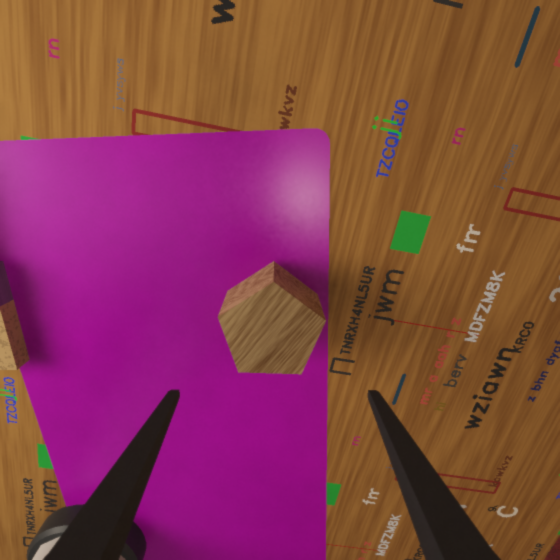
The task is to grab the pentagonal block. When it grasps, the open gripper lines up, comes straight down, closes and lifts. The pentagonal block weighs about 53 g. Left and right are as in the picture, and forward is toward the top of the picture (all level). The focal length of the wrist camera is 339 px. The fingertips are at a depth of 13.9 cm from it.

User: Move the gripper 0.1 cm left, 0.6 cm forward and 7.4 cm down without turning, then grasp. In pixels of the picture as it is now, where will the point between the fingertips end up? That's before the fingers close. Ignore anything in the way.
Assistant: (272, 306)

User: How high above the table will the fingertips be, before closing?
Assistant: 1.5 cm

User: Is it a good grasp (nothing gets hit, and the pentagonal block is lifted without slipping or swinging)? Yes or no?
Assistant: Yes
